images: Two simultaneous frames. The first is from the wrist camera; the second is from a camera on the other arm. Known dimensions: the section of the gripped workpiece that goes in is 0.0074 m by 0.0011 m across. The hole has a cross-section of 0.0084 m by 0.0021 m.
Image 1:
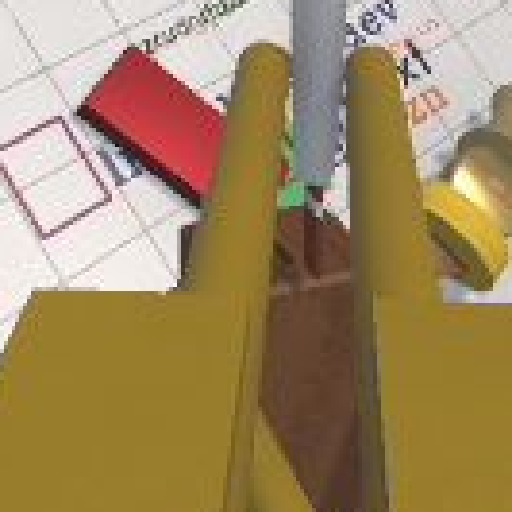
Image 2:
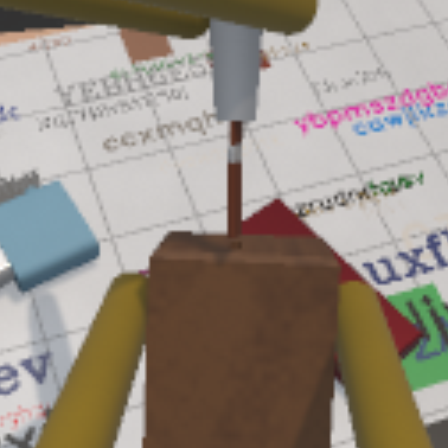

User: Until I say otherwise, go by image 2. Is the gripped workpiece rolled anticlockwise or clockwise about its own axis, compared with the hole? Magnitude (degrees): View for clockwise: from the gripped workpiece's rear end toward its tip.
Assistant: Unclear from this view: probably between 14° clockwise and 20° anticlockwise. I'd look again from closer, or from another side.
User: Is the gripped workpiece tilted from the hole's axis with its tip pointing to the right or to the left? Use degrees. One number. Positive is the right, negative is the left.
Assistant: 2
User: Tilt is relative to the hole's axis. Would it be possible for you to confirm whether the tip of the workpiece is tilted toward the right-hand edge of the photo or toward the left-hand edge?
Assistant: It is tilted toward the right-hand edge.
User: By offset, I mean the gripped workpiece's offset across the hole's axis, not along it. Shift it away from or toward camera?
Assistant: Away
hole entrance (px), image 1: (282,253)
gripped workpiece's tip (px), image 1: (311,270)
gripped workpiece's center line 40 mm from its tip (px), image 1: (317,39)
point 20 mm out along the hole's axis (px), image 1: (288,147)
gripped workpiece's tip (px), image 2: (234,236)
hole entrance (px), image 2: (235,245)
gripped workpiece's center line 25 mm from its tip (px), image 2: (235,69)
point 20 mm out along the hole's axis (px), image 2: (240,122)
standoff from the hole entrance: 2.9 mm
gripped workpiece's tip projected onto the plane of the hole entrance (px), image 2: (233,255)
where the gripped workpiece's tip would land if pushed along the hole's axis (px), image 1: (310,285)
